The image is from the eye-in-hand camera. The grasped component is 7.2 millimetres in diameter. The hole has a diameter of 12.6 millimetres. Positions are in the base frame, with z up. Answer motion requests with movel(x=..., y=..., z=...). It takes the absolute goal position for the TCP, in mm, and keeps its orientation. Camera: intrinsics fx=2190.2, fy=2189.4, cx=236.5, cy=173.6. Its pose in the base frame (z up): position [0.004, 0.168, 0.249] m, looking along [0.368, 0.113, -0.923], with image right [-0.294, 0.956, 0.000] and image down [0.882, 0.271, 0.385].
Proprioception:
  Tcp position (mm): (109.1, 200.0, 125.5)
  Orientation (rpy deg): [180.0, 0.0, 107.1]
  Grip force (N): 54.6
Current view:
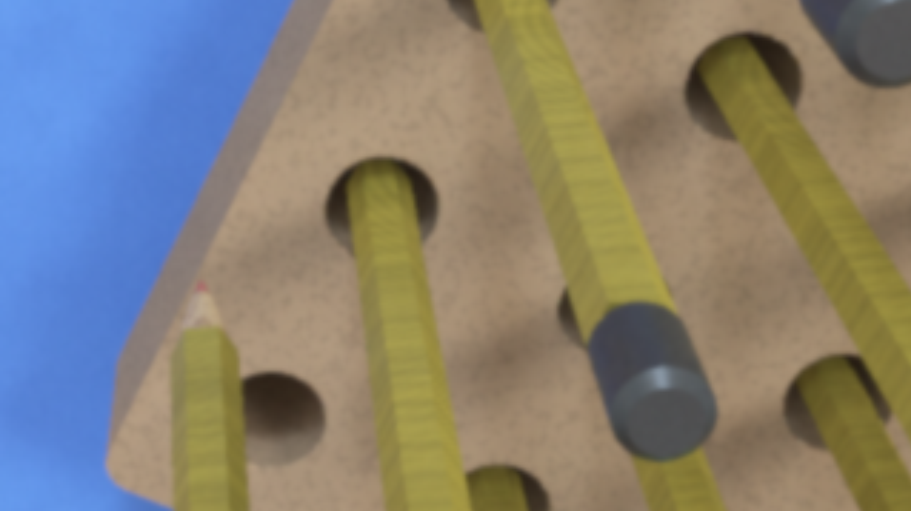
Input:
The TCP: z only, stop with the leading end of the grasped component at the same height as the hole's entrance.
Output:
movel(x=109.1, y=200.0, z=121.3)
